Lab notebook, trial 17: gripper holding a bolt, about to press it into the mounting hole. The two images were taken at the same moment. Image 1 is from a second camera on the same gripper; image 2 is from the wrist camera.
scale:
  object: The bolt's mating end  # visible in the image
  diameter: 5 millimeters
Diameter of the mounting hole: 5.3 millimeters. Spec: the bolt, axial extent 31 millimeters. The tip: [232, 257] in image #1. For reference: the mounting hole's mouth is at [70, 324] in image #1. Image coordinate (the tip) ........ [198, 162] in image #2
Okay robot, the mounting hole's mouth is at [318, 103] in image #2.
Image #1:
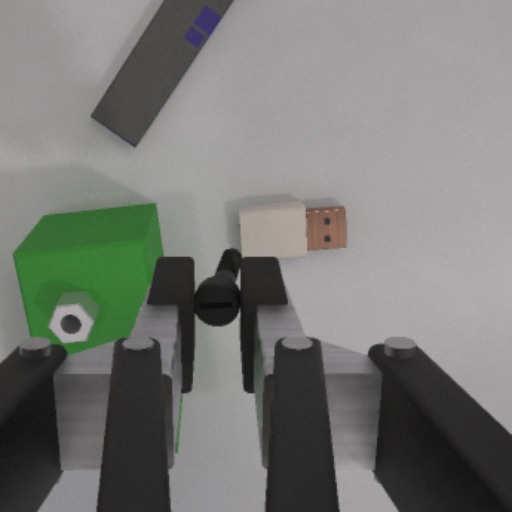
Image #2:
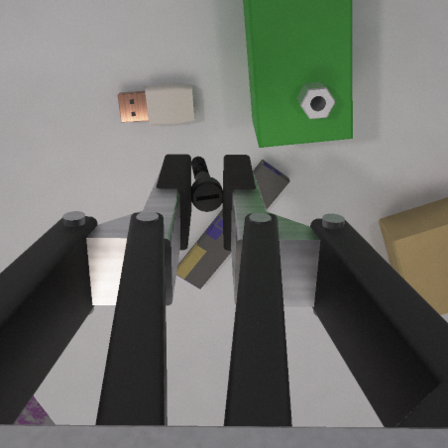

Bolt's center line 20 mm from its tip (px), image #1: [222, 286]
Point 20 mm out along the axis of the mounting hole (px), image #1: [55, 358]
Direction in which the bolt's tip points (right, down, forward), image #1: [0.12, -0.36, 0.93]
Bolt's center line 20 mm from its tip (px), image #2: [204, 183]
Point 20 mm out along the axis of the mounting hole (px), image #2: [330, 118]
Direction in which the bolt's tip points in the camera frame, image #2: [-0.12, -0.38, 0.92]
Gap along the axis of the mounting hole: 6 mm
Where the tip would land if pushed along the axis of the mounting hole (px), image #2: [198, 157]
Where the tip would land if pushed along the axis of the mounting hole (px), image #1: [231, 250]
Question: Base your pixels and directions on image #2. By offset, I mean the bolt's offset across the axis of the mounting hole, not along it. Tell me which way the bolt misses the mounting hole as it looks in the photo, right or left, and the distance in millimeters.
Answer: Left, 44 millimeters
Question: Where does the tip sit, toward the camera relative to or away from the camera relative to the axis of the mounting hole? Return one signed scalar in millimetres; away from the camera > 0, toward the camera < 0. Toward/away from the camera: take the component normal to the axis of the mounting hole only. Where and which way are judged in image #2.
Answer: 7
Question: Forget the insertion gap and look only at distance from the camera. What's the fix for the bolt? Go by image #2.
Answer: Move it toward the camera.
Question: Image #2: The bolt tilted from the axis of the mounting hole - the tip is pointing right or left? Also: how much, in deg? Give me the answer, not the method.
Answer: 7° left
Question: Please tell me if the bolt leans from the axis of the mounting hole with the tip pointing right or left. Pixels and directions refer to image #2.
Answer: Left
